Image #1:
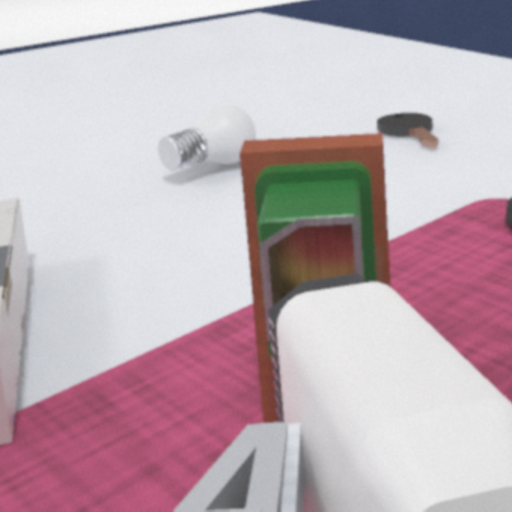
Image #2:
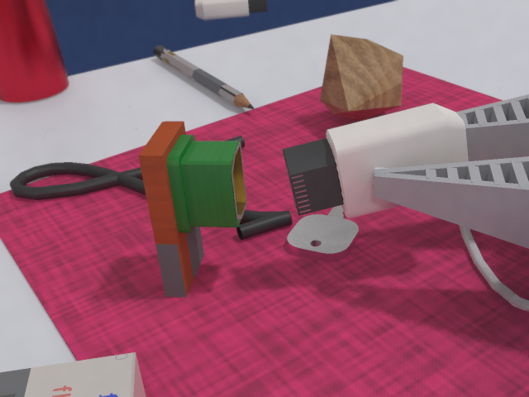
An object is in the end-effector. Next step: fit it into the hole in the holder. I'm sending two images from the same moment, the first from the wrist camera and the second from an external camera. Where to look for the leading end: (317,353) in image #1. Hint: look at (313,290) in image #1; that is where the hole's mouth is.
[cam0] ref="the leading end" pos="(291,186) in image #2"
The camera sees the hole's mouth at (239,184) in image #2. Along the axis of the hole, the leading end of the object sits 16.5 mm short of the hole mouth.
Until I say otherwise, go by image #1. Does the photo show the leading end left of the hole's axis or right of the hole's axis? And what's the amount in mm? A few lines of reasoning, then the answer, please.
Leading end at (317,353), hole at (313,290)
Gap along the axis ≈ 16.5 mm
Pushed straight in, it lands at (321,296)
Its miss has a component of 8.0 px right
Scale that way ≈ 6.56 px/mm
Offset = 8.0 / 6.56 = 1.2 mm
Final answer: right, 1.2 mm
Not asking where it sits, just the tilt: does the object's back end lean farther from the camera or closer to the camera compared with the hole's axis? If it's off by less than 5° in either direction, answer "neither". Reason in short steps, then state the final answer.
Leading end at (317,353)
30 mm back along its center line: (384,460)
If it were straight, that would be at (308,510)
The difference has a component of 44.6 px closer to the camera
At about 8.44 px/mm, that's 44.6 / 8.44 = 5.3 mm
Its back end leans asin(5.3 / 30) = 10° that way, so its leading end points farther from the camera
Final answer: closer
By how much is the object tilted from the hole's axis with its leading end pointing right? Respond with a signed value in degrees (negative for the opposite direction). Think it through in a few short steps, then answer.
Leading end at (317,353)
30 mm back along its center line: (384,460)
If it were straight, that would be at (308,510)
The difference has a component of 72.4 px right
At about 9.74 px/mm, that's 72.4 / 9.74 = 7.4 mm
Its back end leans asin(7.4 / 30) = 14° that way, so its leading end points left
Final answer: -14
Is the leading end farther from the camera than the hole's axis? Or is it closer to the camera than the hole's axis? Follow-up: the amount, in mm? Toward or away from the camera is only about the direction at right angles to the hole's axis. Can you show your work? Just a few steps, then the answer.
Image #1: leading end at (317,353), hole at (313,290)
Image #2: leading end at (291,186), hole at (239,184)
Let g be the gap along the axis, d the offset away from image #1's camera, and s the offset to the right in image #1
s ≈ 1.2 mm
In image #1 it looks 8.3 mm out along the axis: 0.45 g + 0.89 d - 0.01 s = 8.3
In image #2 it looks 16.4 mm out along the axis: 0.98 g + 0.08 d + 0.2 s = 16.4
Solving: g = 16.4 mm, d = 1.0 mm
Final answer: farther, 1.0 mm
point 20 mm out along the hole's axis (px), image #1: (308,361)
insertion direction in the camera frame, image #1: [0.00, -0.23, 0.97]
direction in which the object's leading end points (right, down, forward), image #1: [-0.26, -0.07, 0.96]
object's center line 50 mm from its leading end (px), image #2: (446,147)
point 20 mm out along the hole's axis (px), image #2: (302,185)
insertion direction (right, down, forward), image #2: [-0.98, -0.02, 0.18]
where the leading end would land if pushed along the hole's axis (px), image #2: (240,185)
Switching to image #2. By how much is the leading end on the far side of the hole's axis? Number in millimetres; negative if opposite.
1.5
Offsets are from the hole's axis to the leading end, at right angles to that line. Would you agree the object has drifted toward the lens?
No
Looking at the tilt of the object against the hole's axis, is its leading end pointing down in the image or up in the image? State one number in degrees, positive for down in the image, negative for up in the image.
15
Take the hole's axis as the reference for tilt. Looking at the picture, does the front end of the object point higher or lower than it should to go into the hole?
lower
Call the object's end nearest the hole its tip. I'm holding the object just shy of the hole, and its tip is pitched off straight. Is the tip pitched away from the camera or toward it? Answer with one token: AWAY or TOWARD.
TOWARD
